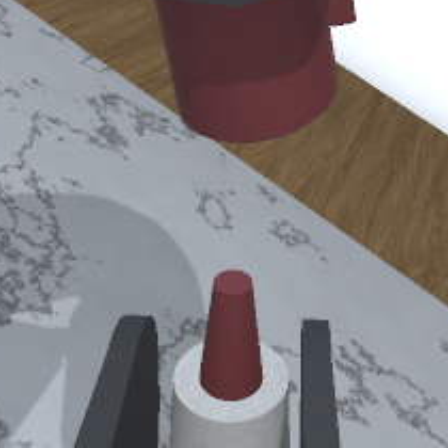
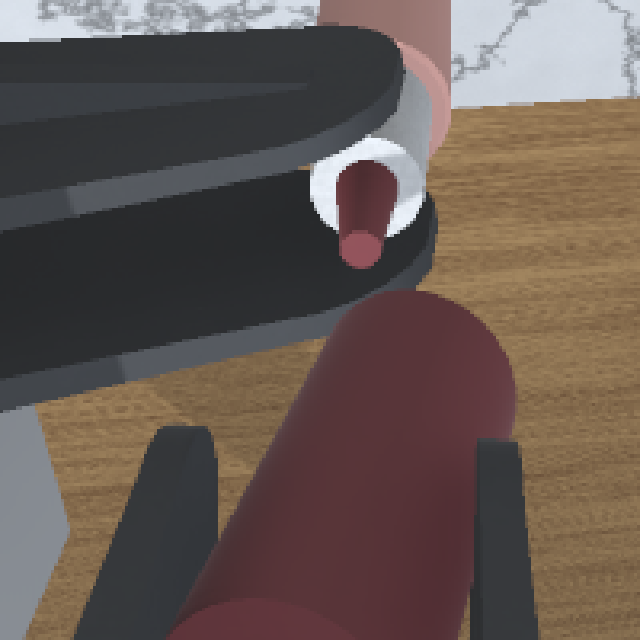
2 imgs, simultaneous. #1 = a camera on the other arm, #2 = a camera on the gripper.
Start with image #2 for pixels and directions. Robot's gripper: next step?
Swing the held item's back end 12° right and 7° away from the camera, pivoting on its leading end. Shift the held item 5.1 mm left. Then slide it straight on.
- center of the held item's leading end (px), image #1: (258, 92)
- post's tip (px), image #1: (232, 281)
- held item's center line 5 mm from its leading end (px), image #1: (249, 44)
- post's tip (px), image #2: (360, 249)
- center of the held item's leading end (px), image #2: (417, 385)
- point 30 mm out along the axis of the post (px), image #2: (330, 541)
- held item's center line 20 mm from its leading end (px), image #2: (342, 575)
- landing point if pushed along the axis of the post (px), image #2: (422, 258)
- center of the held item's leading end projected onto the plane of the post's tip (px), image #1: (255, 249)

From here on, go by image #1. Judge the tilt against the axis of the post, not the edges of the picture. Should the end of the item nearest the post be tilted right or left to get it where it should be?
left
